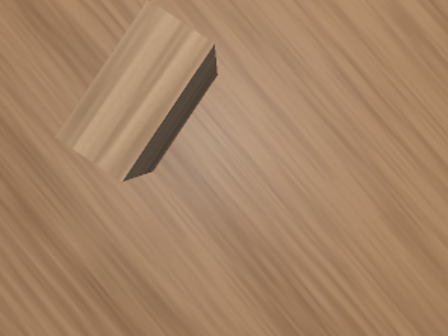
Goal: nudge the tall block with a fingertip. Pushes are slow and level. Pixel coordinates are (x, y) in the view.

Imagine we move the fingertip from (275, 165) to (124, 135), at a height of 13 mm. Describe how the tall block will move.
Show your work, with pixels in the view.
In the view, it goes mostly left.
The center of mass is at (151, 100). Projected to the push's height, it's at (159, 105).
The push's line passes below the center of mass.
Pushing left, below the center of mass, turns it clockwise.
Answer: It slides, and turns clockwise by about 45° (seen from above).
